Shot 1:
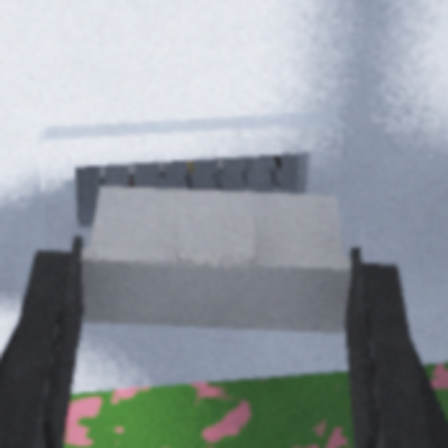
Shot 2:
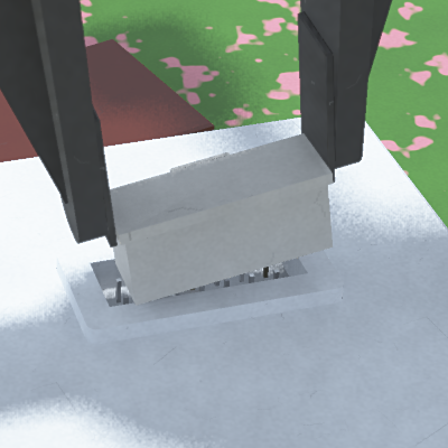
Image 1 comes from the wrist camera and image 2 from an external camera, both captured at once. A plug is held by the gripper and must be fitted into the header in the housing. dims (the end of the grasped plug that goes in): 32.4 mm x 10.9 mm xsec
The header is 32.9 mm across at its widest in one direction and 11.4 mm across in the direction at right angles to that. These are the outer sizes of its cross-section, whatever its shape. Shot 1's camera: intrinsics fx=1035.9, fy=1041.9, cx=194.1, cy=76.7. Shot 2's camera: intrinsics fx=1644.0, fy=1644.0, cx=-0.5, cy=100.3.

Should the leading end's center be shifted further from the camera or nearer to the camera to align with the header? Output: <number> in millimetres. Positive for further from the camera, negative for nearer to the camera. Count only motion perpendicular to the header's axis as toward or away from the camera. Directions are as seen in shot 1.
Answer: -3.0
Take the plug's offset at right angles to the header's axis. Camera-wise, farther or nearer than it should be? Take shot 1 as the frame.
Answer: Farther
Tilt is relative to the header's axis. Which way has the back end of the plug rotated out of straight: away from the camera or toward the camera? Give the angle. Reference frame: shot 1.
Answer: Toward the camera, 2.2°
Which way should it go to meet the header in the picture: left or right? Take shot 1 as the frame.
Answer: Left
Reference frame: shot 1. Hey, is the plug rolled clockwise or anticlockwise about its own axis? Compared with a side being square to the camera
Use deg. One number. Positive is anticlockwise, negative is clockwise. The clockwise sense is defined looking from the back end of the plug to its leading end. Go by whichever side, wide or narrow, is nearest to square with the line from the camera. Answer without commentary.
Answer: 0.0
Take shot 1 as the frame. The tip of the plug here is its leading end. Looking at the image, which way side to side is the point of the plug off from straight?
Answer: Right
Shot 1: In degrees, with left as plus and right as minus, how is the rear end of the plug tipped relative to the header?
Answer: +8.7°
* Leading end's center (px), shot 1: (217, 220)
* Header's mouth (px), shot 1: (192, 190)
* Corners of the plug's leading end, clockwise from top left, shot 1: (100, 185), (336, 194), (329, 253), (103, 244)
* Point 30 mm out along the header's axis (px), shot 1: (221, 356)
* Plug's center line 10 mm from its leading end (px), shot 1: (215, 270)
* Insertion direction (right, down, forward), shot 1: [-0.11, -0.56, 0.82]
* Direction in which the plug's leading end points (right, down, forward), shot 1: [0.04, -0.55, 0.84]
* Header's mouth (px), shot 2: (198, 268)
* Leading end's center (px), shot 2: (223, 256)
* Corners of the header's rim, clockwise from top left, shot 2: (89, 262), (281, 231), (308, 273), (109, 307)
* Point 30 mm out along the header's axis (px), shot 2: (207, 111)
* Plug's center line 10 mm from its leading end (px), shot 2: (216, 207)
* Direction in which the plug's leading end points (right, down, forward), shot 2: [0.17, 0.82, 0.55]
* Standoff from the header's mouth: 3.6 mm
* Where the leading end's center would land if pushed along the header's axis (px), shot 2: (221, 274)
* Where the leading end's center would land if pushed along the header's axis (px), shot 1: (213, 203)
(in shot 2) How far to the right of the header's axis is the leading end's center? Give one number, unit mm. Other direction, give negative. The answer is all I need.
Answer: 3.8
